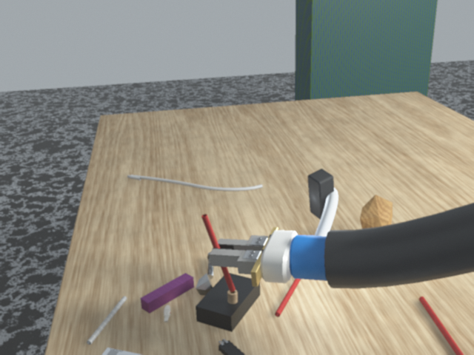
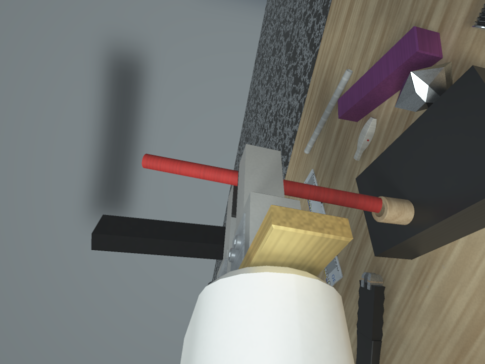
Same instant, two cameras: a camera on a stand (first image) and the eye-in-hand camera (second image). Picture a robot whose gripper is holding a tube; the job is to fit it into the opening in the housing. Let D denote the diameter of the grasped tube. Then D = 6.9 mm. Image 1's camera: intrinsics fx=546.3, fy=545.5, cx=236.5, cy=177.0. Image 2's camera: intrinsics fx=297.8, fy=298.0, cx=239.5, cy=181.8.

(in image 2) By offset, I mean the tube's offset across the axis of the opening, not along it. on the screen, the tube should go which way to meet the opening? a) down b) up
a
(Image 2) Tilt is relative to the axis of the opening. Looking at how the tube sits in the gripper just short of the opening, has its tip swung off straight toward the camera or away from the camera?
Its tip has swung 15° toward the camera.
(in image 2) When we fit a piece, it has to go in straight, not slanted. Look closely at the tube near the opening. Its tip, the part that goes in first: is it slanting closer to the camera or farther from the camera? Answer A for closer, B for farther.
A
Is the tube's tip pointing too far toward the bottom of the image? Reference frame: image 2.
Yes
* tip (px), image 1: [232, 289]
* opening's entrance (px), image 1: [232, 291]
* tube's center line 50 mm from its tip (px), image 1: [219, 257]
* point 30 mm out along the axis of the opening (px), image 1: [231, 270]
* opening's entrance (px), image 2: [379, 209]
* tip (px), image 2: [378, 205]
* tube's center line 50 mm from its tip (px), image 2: [267, 184]
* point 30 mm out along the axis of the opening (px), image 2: [317, 201]
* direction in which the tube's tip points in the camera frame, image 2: [0.98, 0.19, -0.06]
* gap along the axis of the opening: 1.4 mm
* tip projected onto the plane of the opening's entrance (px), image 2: [381, 205]
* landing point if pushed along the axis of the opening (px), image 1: [232, 290]
